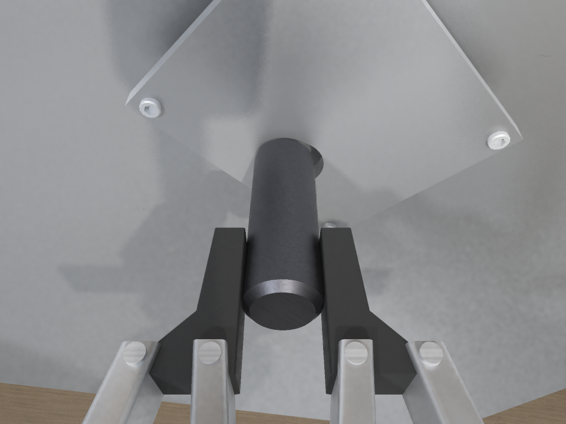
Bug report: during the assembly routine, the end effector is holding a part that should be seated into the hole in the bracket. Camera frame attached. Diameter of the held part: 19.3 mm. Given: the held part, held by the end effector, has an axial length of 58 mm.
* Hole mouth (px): (292, 164)
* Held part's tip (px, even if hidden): (284, 160)
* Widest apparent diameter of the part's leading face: 46 px
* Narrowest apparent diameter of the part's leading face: 37 px
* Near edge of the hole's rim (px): (293, 141)
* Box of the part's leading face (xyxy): [261, 140, 307, 178]
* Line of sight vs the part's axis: 37°
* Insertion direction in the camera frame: [0.03, -0.78, 0.63]
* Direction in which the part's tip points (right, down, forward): [0.01, -0.68, 0.73]
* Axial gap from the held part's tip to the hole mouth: 1.2 mm
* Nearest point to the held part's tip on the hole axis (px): (292, 167)
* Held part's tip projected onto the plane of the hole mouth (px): (284, 157)
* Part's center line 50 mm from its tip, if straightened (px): (279, 298)
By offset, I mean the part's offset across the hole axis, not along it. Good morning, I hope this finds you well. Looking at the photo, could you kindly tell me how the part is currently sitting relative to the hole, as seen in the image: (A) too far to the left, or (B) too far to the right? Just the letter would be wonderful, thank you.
A
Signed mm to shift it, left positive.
-2.8 mm
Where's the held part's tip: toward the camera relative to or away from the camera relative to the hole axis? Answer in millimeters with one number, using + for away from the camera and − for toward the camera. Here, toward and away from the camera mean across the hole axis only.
-3.1
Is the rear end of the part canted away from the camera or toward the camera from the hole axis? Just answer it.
Toward
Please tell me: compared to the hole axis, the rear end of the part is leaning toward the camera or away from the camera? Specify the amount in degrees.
Toward, 8°
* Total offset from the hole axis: 4.1 mm
